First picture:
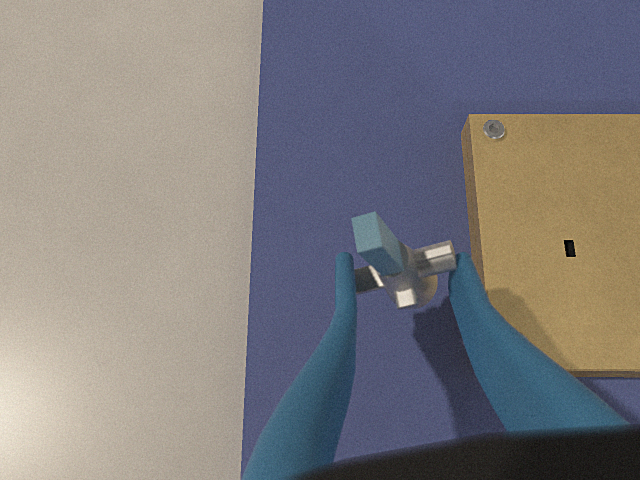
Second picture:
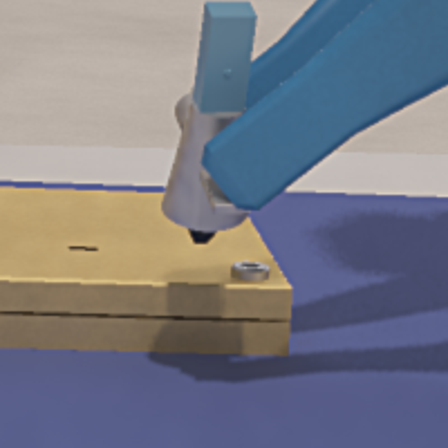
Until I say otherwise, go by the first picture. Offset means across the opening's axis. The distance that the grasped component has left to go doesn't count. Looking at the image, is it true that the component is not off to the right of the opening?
Yes

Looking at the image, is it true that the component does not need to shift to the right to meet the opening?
No

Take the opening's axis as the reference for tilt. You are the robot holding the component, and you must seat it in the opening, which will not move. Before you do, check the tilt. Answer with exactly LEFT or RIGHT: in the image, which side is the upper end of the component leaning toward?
LEFT

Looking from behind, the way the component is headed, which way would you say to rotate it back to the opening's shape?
Clockwise.

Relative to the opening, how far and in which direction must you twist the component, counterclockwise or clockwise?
Twist it 9° clockwise.

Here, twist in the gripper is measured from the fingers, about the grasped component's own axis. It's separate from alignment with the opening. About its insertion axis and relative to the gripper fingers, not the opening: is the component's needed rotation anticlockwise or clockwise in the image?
clockwise

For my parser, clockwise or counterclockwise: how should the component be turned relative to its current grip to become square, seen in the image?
clockwise

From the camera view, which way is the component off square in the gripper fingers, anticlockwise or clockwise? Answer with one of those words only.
anticlockwise

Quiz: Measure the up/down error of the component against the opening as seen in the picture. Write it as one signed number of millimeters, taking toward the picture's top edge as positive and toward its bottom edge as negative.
-12.1 mm

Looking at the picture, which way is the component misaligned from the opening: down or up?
Down
